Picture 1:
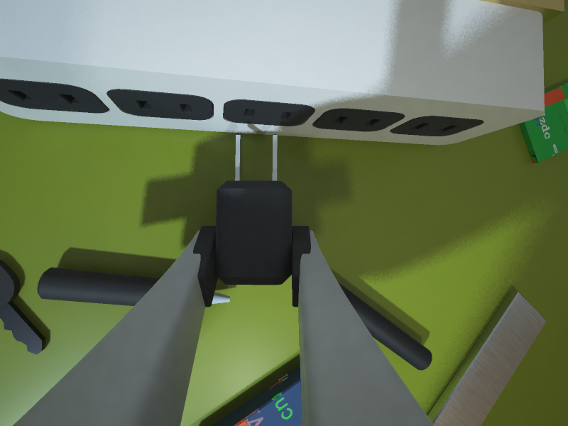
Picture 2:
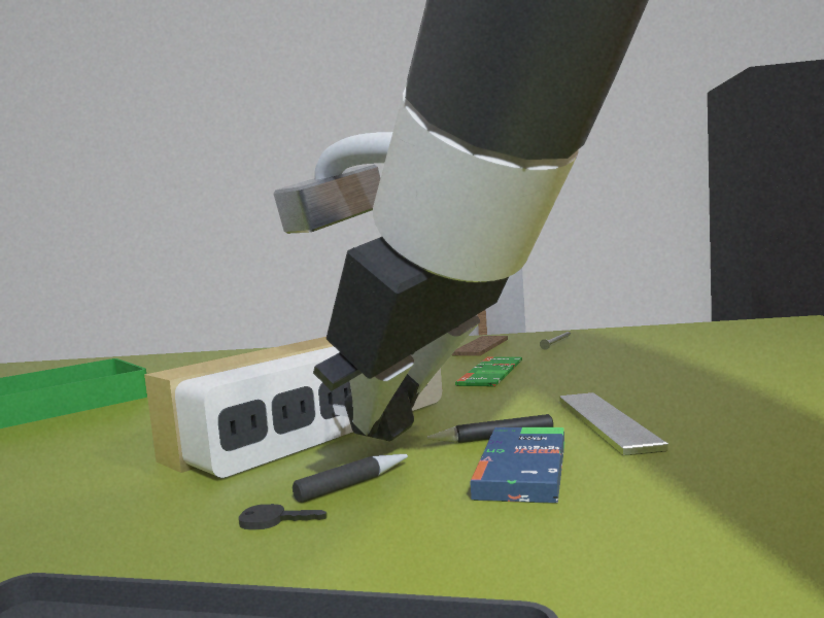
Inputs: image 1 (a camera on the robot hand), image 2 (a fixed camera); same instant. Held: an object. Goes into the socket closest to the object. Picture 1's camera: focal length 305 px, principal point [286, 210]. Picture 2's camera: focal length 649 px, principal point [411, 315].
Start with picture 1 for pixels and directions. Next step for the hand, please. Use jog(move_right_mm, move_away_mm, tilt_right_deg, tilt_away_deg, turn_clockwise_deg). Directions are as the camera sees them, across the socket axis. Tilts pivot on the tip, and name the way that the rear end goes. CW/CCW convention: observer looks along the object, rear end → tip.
jog(3.6, -2.7, 1, 1, 13)
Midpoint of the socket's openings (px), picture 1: [267, 114]
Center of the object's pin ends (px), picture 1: [257, 136]
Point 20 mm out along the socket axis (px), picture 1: [267, 172]
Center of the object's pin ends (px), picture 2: [342, 404]
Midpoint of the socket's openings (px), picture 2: [338, 396]
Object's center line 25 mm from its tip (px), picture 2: [369, 409]
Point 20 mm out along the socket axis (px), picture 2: [360, 400]
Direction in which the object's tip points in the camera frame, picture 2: [-0.70, -0.01, 0.71]
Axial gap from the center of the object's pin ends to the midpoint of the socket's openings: 7 mm
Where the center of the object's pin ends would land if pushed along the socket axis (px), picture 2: [335, 402]
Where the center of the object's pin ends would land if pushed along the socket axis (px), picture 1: [257, 117]

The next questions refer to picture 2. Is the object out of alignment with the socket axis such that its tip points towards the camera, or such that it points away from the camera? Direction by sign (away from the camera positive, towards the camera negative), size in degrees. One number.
1
